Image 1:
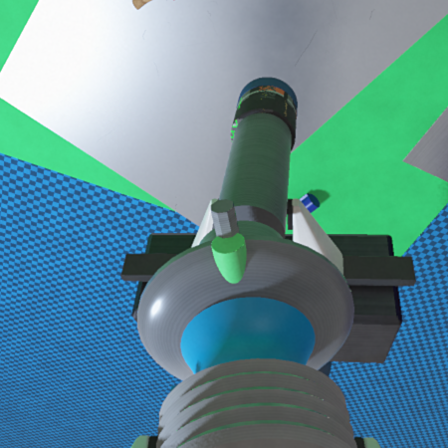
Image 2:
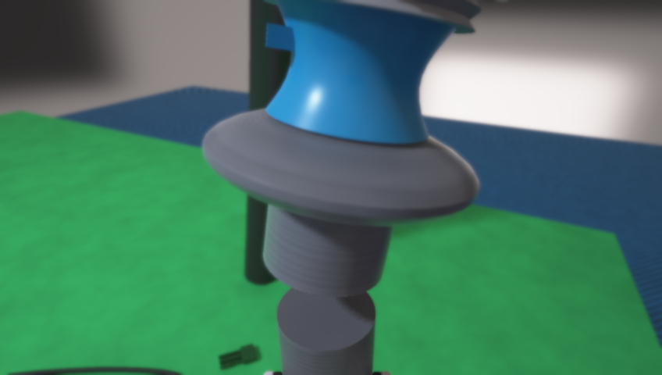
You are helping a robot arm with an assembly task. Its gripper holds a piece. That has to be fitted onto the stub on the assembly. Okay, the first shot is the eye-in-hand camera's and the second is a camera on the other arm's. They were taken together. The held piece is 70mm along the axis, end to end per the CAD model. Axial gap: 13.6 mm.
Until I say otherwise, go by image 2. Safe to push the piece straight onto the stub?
No. Tilt the piece's rear end 10 degrees left and 5 degrees toward the camera, pivoting on its leading end. Shift the piece 3 mm toward the camera. Then slide it straight on.
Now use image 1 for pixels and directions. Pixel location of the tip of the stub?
(248, 233)
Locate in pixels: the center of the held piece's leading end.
(242, 257)
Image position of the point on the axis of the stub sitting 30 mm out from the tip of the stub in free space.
(237, 304)
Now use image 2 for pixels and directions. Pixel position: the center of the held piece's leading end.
(323, 259)
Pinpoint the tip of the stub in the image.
(326, 309)
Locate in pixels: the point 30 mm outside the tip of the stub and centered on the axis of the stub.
(323, 205)
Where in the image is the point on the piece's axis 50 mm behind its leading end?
(360, 41)
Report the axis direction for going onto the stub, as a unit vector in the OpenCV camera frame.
[0.02, 0.90, 0.44]
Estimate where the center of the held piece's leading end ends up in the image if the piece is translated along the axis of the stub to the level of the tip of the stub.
(324, 301)
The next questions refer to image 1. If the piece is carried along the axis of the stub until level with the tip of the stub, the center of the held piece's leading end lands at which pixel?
(246, 228)
